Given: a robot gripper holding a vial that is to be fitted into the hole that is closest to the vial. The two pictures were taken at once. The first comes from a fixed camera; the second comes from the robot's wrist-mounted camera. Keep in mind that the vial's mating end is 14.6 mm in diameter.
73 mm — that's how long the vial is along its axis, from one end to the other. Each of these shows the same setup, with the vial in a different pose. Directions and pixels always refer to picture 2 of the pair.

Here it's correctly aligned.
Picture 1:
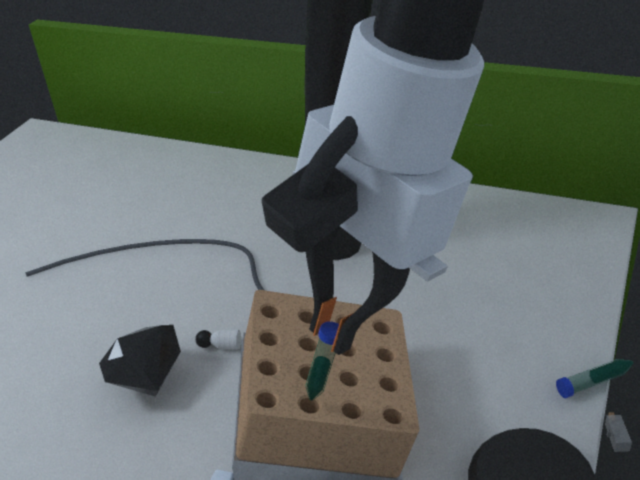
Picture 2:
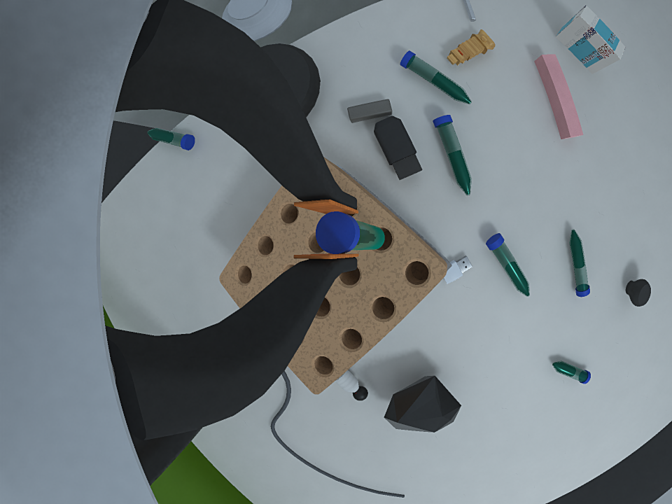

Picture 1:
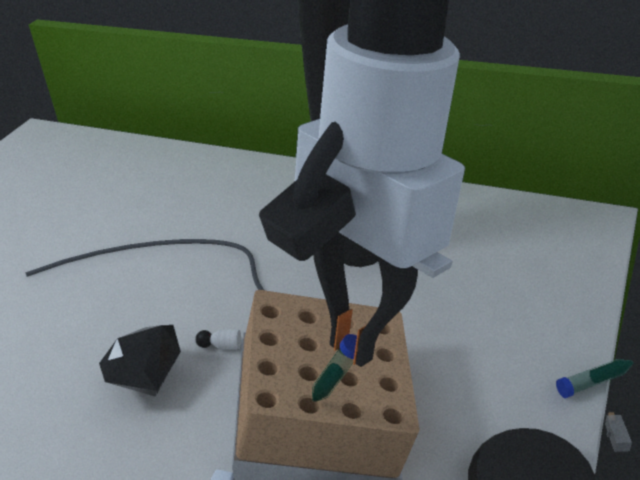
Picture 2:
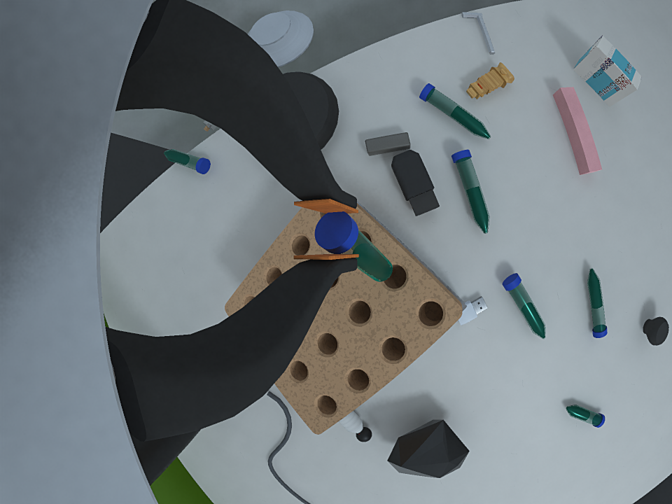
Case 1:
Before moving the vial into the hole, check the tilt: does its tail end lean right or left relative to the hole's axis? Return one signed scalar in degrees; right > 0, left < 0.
-3
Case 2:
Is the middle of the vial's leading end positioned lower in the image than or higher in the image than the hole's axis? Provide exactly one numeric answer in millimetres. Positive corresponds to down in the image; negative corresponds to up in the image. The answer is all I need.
-0.6
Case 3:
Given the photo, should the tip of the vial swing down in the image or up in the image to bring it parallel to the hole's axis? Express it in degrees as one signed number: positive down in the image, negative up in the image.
-12
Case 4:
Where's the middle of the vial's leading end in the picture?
(387, 275)
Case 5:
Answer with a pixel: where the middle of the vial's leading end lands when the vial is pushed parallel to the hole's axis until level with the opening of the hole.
(388, 275)
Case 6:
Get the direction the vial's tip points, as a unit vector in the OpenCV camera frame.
[0.46, 0.33, 0.83]
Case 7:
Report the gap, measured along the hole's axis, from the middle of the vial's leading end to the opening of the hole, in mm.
2.7 mm

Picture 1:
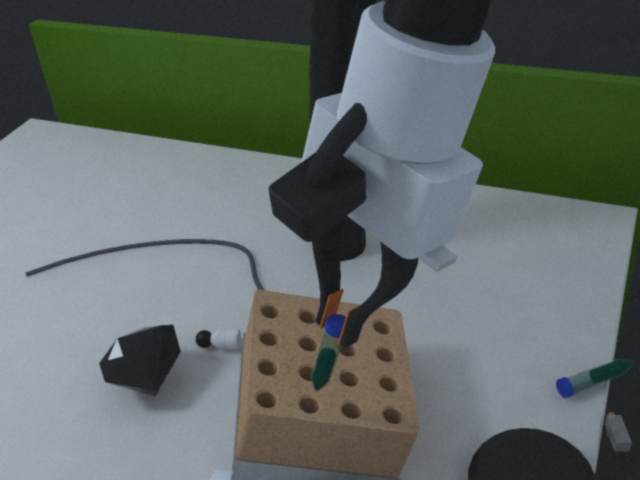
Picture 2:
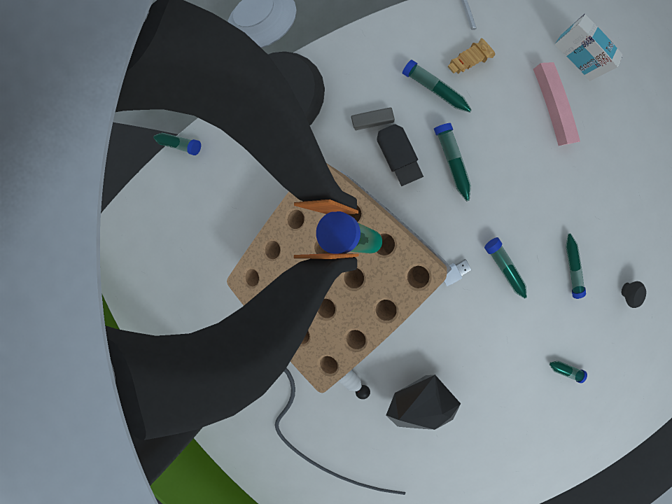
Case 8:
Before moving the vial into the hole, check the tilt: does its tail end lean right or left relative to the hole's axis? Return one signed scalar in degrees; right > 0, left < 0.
+2
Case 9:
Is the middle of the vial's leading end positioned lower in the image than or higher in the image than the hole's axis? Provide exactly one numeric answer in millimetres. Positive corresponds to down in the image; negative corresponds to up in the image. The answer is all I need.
-0.8
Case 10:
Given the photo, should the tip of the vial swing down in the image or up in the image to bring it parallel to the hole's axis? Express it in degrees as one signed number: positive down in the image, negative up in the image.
-2
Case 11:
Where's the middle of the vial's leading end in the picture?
(375, 242)
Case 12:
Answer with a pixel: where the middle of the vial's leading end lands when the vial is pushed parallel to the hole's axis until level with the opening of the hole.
(380, 243)
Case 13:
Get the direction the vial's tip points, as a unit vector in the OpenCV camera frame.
[0.35, 0.03, 0.94]
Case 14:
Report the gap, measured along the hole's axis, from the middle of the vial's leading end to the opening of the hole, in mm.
16.0 mm

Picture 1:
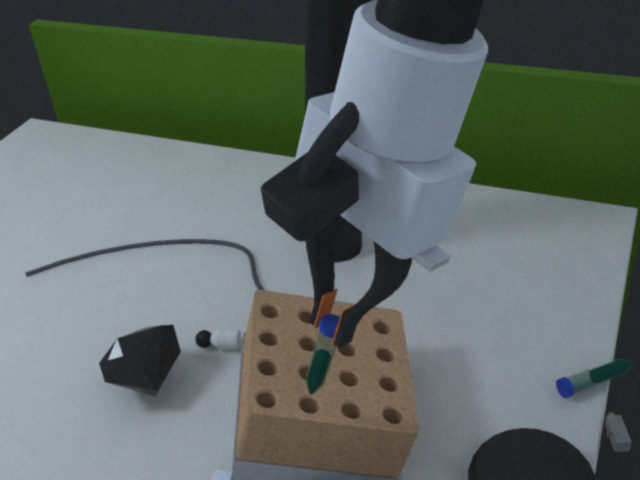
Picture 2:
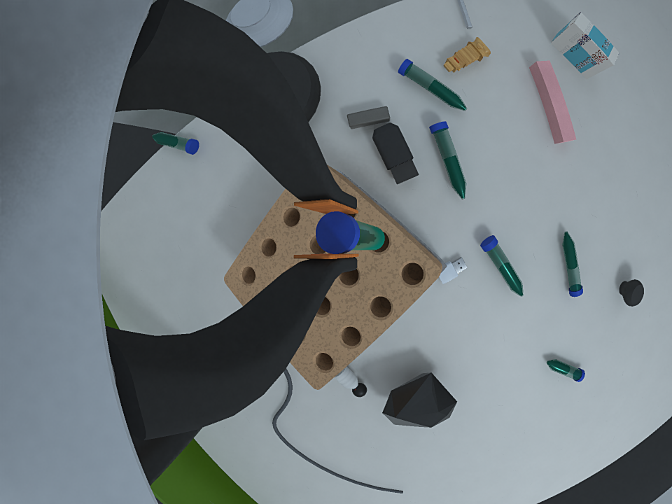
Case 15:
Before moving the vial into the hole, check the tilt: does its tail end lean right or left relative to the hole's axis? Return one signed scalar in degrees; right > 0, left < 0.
0
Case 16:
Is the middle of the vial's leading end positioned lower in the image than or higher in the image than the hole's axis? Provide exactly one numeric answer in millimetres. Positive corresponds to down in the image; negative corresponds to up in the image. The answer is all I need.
-1.2
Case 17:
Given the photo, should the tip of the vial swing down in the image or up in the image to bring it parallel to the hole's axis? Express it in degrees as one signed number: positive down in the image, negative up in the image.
0
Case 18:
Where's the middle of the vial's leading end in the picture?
(378, 238)
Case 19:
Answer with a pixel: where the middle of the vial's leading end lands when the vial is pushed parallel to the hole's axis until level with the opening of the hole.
(383, 239)
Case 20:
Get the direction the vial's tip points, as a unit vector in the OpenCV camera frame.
[0.38, -0.01, 0.93]
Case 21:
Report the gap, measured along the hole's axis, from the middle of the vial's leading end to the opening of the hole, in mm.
16.2 mm
